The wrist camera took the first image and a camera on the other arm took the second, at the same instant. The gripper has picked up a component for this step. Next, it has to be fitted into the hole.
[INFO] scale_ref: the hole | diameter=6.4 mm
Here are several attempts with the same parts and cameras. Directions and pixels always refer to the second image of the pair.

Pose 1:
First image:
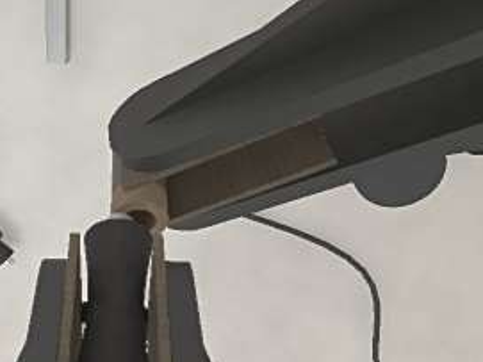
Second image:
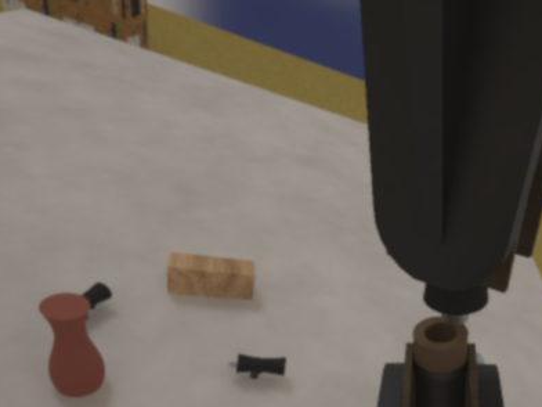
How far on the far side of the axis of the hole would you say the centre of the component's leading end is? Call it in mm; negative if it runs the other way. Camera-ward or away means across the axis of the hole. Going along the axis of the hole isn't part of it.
2.9

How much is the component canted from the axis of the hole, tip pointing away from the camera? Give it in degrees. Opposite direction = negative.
-1

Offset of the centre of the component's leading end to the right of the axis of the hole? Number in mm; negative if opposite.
2.8
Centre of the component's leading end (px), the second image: [454, 317]
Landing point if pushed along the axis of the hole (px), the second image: [454, 323]
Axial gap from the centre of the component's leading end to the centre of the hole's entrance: 1.6 mm

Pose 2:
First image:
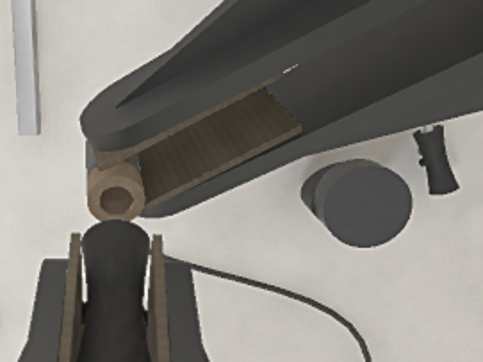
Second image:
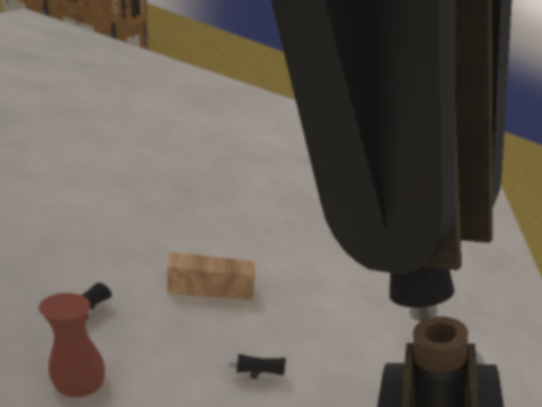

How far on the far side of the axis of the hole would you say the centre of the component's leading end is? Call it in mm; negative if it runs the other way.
2.0

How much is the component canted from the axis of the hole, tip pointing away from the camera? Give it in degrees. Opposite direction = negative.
-7

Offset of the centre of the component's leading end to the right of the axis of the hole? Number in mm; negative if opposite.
-3.4
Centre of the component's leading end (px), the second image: [423, 314]
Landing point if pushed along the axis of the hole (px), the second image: [423, 326]
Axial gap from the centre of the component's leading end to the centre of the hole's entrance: 3.1 mm

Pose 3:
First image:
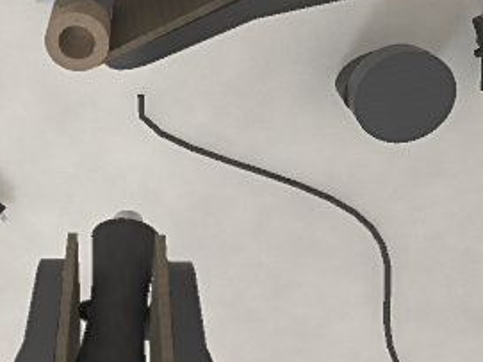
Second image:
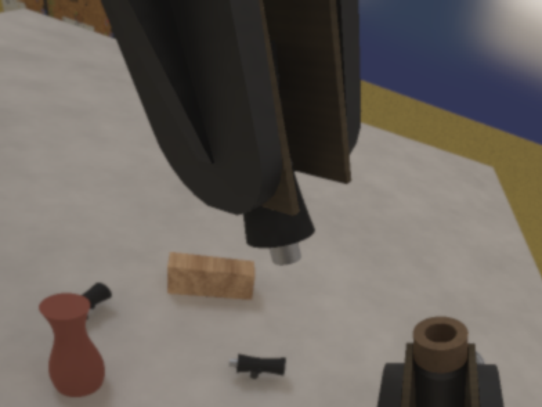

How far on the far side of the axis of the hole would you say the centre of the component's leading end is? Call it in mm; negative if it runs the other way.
9.7

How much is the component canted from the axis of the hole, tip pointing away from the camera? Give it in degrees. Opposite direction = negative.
-6

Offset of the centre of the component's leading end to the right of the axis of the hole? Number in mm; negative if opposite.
-28.4
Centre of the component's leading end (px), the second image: [287, 259]
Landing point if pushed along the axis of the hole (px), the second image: [300, 320]
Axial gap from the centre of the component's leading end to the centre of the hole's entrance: 14.5 mm

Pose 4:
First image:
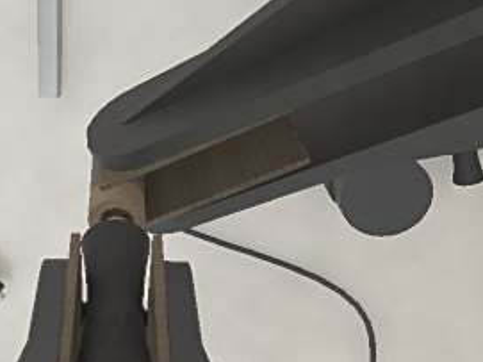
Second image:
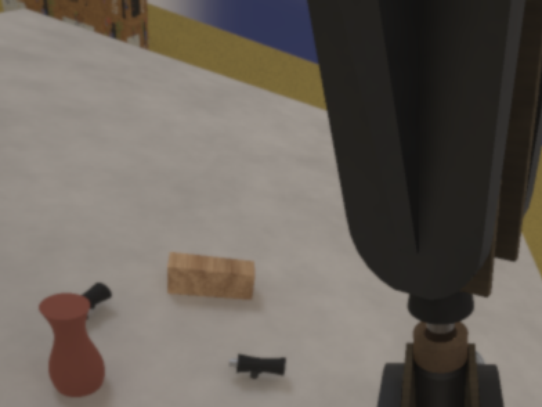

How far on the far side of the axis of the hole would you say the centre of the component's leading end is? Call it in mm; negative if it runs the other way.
0.0

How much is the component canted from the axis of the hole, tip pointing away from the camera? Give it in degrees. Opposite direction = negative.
0

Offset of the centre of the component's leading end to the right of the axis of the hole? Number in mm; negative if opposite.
0.0
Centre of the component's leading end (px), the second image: [440, 325]
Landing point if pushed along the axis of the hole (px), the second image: [440, 332]
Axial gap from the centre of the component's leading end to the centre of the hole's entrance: 1.7 mm

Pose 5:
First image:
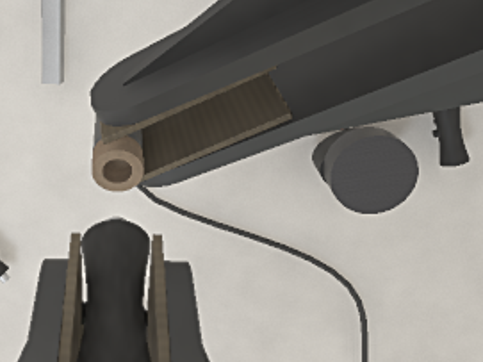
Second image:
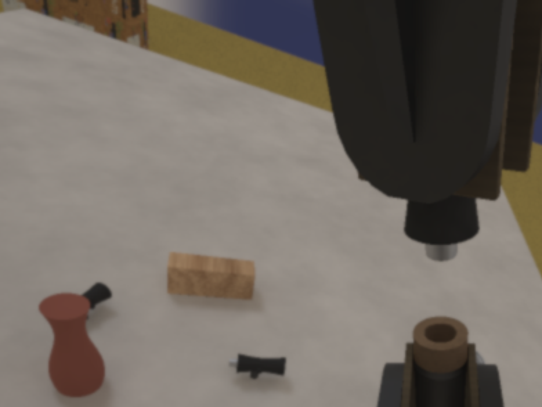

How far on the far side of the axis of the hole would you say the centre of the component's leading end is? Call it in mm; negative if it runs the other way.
0.0

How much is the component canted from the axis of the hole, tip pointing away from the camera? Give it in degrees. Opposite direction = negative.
0

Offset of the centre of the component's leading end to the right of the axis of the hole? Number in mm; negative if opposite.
0.1
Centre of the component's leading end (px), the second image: [441, 254]
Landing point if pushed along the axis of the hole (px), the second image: [440, 332]
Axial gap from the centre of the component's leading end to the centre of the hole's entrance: 17.5 mm
